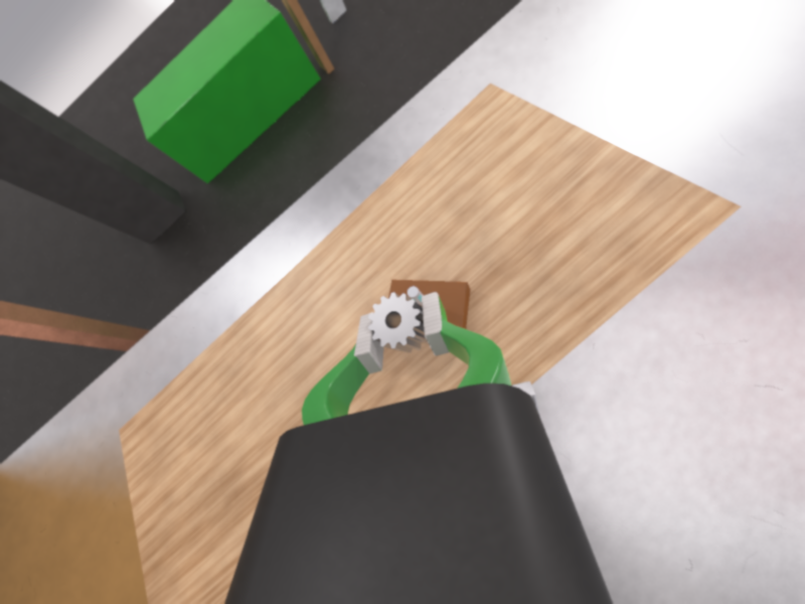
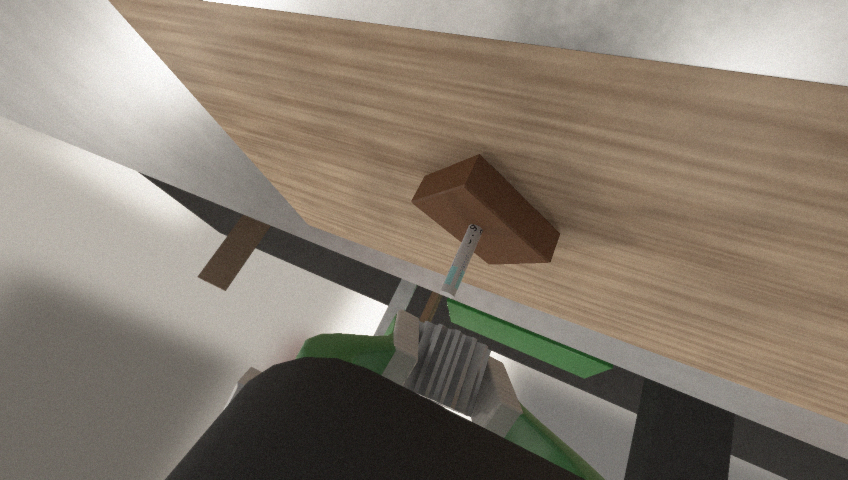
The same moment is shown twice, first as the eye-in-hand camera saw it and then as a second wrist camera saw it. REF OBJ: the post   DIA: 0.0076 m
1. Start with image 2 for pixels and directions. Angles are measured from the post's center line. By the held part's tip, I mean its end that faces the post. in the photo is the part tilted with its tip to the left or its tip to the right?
left

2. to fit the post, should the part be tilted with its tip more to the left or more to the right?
right

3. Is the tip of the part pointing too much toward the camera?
No

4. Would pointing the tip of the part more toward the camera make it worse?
No

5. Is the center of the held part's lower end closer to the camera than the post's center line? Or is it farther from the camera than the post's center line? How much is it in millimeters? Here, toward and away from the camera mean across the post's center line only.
Closer, 29.1 mm
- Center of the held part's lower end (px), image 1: [409, 327]
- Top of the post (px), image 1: [412, 291]
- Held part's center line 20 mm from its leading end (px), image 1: [395, 320]
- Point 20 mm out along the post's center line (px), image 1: [402, 280]
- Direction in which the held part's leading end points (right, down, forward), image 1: [0.37, 0.25, 0.89]
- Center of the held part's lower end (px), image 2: [453, 337]
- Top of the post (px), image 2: [446, 294]
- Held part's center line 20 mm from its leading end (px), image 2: [434, 391]
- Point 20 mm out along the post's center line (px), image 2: [429, 334]
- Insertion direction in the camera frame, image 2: [0.42, -0.84, 0.36]
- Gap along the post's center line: 21.5 mm
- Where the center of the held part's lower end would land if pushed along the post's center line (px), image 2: [474, 286]
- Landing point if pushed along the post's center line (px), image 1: [419, 335]

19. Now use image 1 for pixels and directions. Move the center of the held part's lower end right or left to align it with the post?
Left

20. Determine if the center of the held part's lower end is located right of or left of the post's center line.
Right
